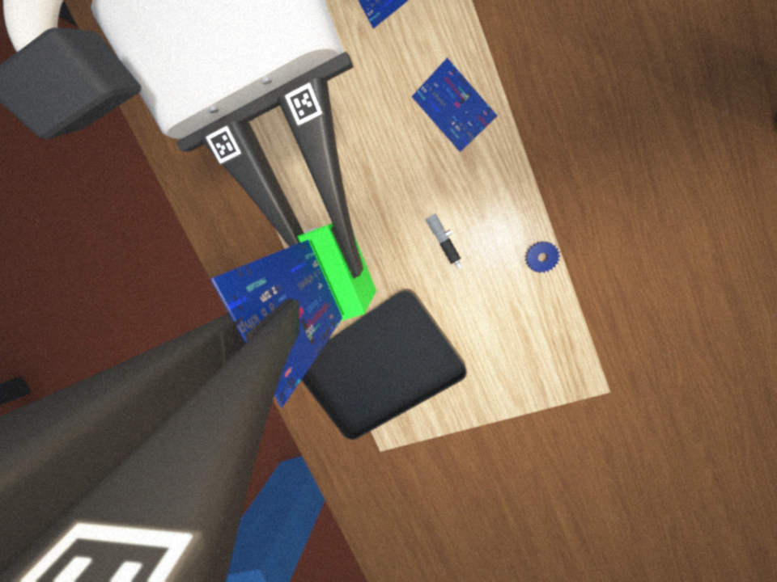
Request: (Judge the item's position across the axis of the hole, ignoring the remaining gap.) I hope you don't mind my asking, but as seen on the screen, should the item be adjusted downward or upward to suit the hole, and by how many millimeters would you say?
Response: Downward, 2.2 mm

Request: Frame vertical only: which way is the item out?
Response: Toward the top

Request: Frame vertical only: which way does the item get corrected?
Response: Toward the bottom

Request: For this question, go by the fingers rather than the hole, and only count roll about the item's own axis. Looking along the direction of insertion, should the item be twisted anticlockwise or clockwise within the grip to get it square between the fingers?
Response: clockwise

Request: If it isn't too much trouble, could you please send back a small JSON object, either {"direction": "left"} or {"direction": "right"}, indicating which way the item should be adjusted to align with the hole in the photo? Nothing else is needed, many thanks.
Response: {"direction": "left"}

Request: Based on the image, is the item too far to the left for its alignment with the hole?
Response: No
